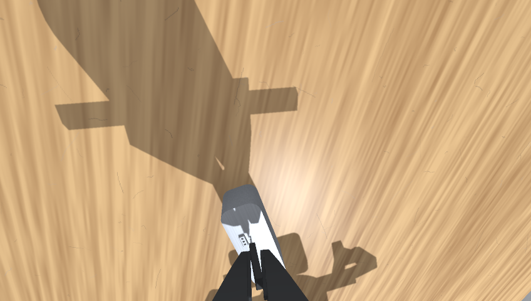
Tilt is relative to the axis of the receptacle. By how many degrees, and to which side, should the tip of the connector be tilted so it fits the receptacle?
5° to the right
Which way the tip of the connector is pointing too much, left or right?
It points too much to the left.
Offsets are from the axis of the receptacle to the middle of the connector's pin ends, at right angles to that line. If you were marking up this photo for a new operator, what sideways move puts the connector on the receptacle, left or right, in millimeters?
Left, 4.4 mm
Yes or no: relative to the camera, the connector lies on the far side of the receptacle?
No
